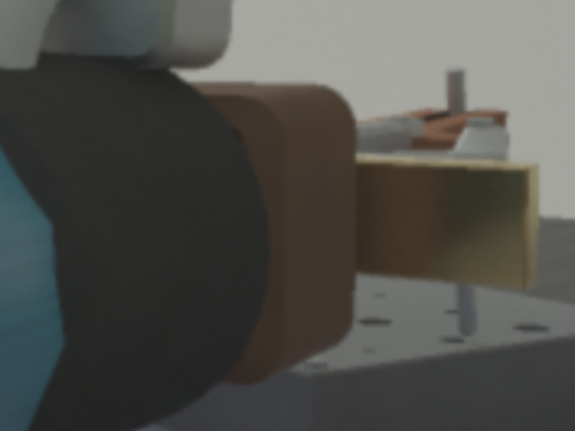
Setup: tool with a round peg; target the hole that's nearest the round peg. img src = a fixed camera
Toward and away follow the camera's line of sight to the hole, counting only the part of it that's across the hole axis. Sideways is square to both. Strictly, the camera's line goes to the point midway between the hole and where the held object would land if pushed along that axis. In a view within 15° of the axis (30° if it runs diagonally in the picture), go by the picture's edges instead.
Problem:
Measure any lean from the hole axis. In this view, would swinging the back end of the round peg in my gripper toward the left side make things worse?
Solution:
Yes
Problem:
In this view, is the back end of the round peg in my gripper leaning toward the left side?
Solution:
Yes
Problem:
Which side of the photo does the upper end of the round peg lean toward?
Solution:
The left.
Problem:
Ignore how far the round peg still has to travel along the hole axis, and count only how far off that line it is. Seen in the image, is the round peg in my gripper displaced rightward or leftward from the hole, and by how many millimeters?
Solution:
Rightward, 3.1 mm
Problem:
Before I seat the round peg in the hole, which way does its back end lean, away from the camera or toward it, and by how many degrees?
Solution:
Toward the camera, by 9 degrees.
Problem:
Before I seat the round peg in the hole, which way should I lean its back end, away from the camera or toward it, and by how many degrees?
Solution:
Away from the camera, by 9 degrees.
